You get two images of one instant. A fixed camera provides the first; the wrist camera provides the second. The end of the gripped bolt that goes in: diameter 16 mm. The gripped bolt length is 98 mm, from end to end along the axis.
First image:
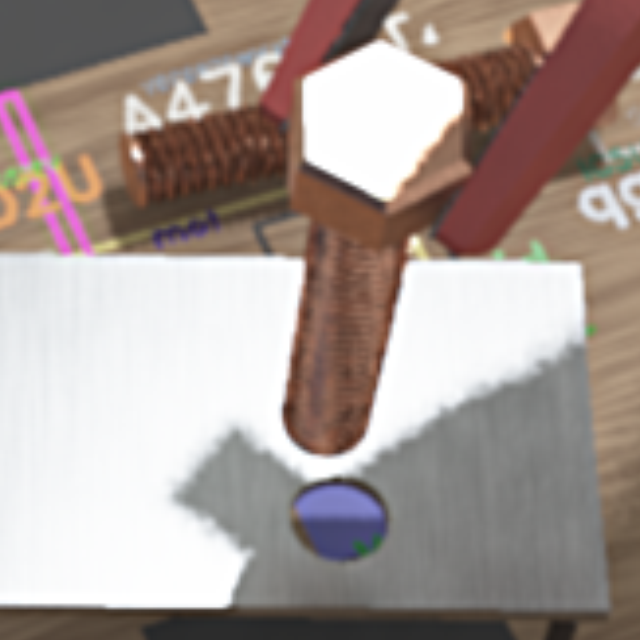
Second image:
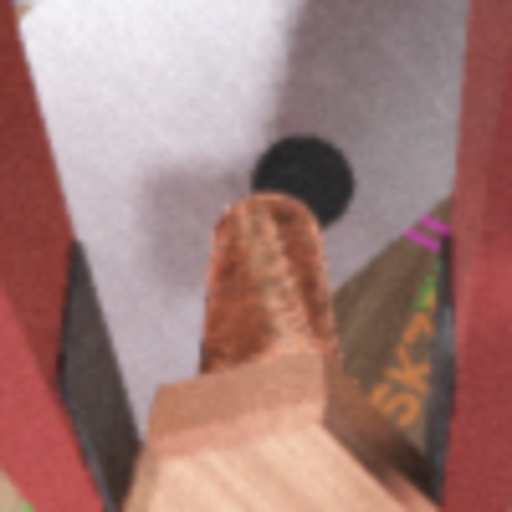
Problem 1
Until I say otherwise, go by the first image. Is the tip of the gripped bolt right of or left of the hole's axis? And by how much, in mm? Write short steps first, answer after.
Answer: Leading end at [325, 418], hole at [339, 518]
Gap along the axis ≈ 32.9 mm
Pushed straight in, it lands at [307, 519]
Its miss has a component of 31.0 px left
Scale that way ≈ 5.84 px/mm
Offset = 31.0 / 5.84 = 5.3 mm
Answer: left, 5.3 mm
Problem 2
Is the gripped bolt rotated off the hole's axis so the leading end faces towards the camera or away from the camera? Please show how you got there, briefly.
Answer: If it were straight, the gripped bolt would be seen about 32° from end-on
It's seen about 26° from end-on
Its back end leans 32 - 26 = 6° towards the camera, so its leading end points away from the camera
Answer: away
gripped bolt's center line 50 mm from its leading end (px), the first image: [352, 277]
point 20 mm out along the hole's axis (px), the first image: [350, 457]
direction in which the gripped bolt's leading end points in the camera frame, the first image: [-0.01, 0.45, 0.89]
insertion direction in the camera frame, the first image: [-0.02, 0.55, 0.84]
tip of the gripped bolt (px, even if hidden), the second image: [267, 242]
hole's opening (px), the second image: [302, 185]
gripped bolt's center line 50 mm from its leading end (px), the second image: [268, 359]
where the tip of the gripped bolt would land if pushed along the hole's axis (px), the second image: [279, 208]
